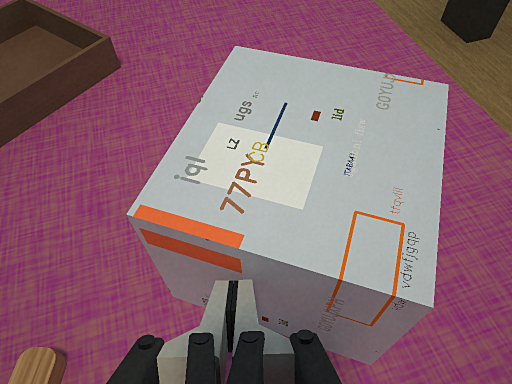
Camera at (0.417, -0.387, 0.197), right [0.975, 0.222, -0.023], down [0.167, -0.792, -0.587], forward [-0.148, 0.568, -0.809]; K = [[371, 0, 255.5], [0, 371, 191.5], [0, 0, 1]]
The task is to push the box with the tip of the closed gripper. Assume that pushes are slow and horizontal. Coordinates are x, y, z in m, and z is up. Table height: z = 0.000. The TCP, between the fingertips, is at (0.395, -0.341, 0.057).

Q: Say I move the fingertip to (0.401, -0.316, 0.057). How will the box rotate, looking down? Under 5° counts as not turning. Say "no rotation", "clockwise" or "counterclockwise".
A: no rotation

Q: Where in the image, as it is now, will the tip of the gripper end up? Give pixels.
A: (263, 246)

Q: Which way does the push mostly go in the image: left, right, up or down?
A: up

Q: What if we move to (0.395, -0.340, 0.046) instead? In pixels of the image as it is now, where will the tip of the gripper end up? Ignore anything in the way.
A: (237, 308)

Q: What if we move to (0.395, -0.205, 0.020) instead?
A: (290, 125)

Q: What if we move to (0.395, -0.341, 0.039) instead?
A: (237, 315)
